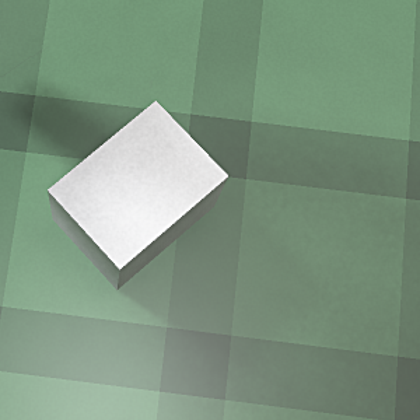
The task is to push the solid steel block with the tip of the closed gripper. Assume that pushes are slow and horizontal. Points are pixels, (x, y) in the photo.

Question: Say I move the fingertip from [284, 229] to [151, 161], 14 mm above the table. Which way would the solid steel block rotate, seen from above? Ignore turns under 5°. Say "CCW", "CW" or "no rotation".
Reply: CCW
